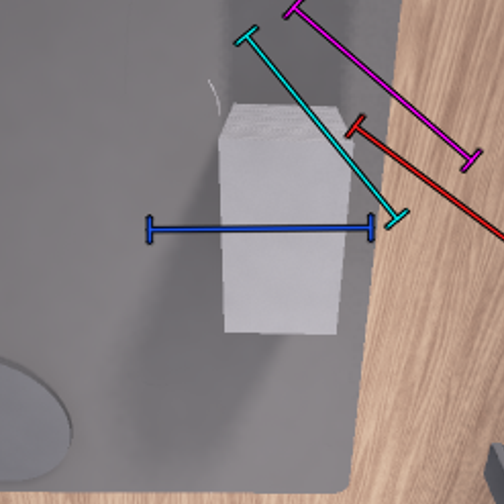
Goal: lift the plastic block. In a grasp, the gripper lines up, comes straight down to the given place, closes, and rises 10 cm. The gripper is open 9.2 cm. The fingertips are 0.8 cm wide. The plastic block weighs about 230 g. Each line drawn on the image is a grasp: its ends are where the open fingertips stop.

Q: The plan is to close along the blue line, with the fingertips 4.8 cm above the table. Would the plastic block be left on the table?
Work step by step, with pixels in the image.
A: Open fingertips: (149, 229) and (370, 227)
Way in: clear.
The fingers overlap it by 2.2 cm from their tips.
Width at the pads: 4.6 cm
Once gripped, the pads press on it head-on.
Weight: about 230 g
Center of mass: (282, 214), 0.2 cm horizontally from the middle of where it's gripped
The pads can hold that.
Answer: No
